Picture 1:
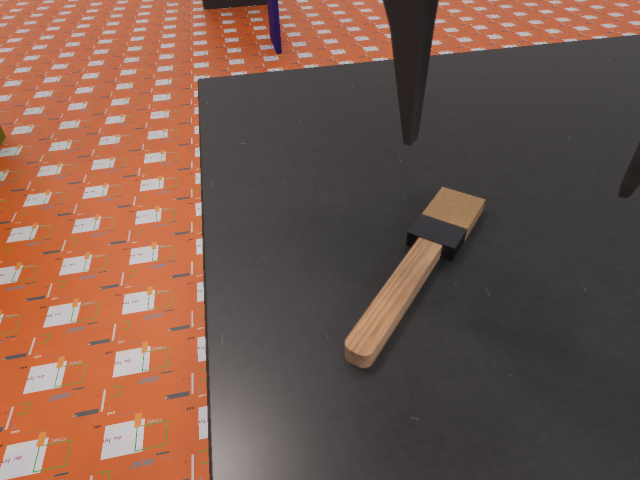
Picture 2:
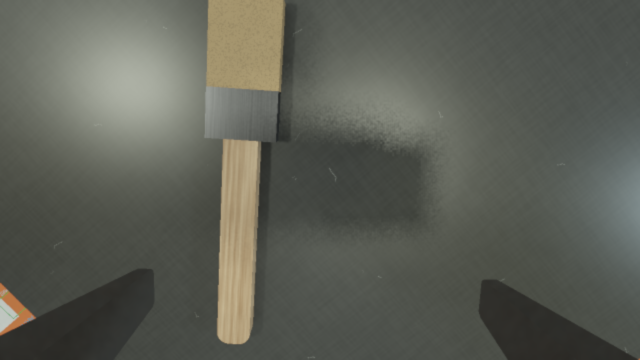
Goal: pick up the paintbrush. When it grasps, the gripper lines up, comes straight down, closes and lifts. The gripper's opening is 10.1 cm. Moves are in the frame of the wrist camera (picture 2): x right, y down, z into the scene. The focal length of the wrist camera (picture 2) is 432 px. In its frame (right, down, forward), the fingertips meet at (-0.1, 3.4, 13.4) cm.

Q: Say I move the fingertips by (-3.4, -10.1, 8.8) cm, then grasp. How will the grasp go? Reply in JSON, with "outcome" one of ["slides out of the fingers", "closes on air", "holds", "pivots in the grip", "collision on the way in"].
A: {"outcome": "holds"}
